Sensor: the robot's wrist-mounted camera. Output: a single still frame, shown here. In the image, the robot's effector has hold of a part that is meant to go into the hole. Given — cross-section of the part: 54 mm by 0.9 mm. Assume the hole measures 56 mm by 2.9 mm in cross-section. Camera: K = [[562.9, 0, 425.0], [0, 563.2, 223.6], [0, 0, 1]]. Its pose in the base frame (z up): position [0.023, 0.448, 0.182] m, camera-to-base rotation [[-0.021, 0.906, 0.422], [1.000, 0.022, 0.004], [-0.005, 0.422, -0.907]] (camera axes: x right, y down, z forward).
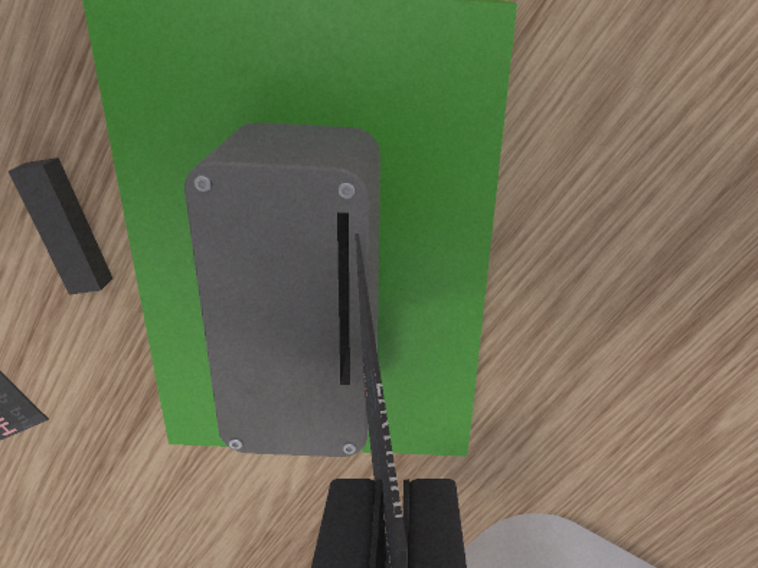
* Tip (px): (362, 321)
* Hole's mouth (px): (344, 305)
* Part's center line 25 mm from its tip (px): (369, 382)
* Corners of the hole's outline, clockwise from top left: (337, 212), (348, 212), (350, 385), (340, 384)
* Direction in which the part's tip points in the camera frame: [-0.17, -0.42, 0.89]
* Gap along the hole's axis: 2.5 mm
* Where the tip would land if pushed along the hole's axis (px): (362, 316)
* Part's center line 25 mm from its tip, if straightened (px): (350, 382)
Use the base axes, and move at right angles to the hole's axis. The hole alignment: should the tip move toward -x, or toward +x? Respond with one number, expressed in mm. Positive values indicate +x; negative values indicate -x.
-3.5
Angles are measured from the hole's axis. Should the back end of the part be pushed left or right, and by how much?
Left, 10°
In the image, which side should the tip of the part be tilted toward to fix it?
Right
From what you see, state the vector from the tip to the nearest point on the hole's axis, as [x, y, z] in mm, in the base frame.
[-3.5, -5.1, 0.0]
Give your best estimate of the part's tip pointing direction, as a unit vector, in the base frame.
[0.00, -0.18, -0.98]
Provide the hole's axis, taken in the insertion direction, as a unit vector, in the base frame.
[0.00, 0.00, -1.00]
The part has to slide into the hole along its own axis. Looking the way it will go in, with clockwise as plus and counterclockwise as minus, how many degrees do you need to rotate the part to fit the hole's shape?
+3°
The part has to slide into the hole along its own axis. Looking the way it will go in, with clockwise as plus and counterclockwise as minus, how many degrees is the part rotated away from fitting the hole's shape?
-3°
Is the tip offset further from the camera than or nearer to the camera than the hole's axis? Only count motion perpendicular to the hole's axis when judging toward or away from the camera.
Further
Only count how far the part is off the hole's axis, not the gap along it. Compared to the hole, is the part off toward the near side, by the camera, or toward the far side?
Toward the far side, 2.3 mm.
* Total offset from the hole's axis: 6.2 mm
